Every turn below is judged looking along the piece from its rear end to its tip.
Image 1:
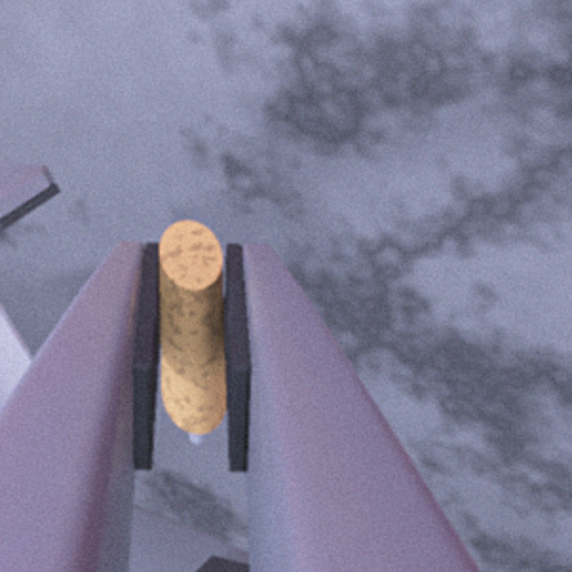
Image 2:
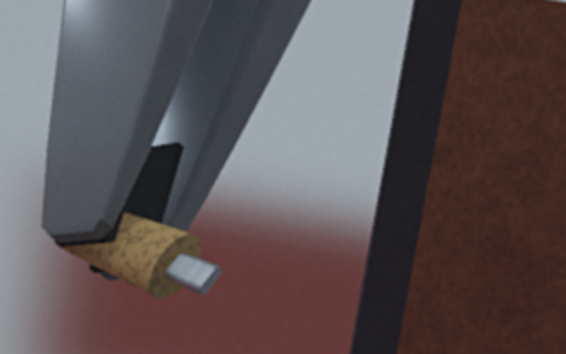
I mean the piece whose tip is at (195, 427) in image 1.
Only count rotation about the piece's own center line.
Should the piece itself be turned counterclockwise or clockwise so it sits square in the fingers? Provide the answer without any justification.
Clockwise
